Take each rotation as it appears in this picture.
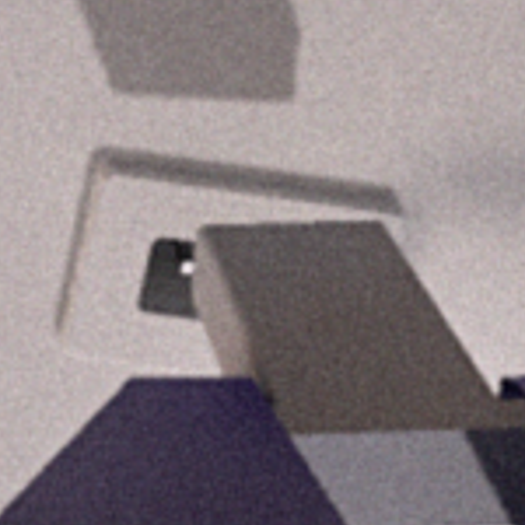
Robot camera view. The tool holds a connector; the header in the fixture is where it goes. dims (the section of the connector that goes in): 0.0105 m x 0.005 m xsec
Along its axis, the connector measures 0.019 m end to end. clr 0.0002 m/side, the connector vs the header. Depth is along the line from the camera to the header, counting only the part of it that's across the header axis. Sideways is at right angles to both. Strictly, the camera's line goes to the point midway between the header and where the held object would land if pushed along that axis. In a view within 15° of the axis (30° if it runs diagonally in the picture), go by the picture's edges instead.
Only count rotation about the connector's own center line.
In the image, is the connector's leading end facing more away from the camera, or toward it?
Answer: away
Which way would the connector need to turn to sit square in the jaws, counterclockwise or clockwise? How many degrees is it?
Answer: 0.0°
